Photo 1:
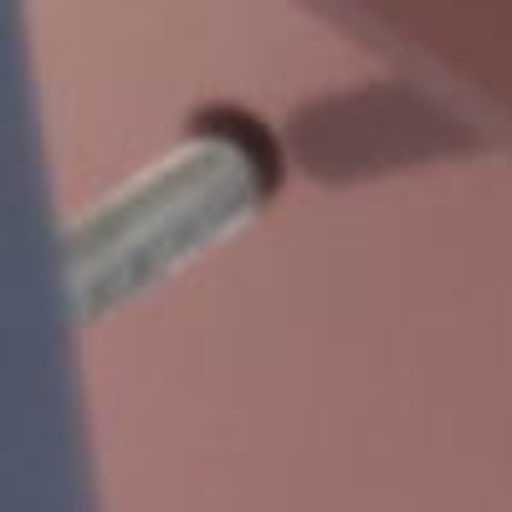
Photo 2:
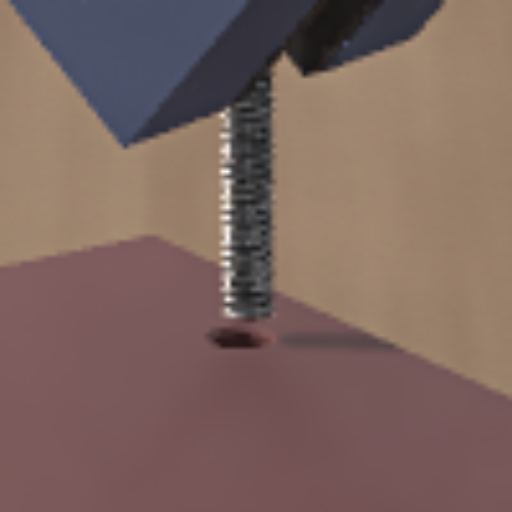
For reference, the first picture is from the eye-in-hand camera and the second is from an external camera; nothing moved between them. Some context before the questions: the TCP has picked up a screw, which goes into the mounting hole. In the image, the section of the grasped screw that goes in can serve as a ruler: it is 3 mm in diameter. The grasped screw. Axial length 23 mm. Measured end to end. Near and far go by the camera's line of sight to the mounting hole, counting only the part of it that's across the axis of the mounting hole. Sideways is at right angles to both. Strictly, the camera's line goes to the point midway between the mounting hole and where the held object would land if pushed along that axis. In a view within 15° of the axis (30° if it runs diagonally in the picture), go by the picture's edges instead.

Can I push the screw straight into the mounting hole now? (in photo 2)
Yes. It's lined up and straight, so guide it straight in.
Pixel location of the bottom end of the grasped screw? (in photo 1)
(221,181)
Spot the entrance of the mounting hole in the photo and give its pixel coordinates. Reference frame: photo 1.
(234,158)
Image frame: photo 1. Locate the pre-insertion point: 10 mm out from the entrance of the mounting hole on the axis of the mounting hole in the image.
(41,282)
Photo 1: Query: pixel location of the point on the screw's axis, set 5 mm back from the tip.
(126,242)
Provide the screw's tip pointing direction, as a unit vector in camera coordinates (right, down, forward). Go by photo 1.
[0.66, -0.30, 0.69]
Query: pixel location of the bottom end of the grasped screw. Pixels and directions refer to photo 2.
(248,314)
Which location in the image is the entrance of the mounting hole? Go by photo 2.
(241,337)
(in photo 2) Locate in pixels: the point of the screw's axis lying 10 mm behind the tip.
(248,144)
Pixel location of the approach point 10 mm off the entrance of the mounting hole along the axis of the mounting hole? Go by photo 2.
(240,168)
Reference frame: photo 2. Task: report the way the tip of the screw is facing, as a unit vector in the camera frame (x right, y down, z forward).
[0.00, 0.98, 0.22]
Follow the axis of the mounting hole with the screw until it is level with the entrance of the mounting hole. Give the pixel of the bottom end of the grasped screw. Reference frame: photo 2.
(249,339)
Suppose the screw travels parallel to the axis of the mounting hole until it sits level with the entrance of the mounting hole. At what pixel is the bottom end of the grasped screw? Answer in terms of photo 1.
(248,163)
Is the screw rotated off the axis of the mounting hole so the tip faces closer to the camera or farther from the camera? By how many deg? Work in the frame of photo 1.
0°
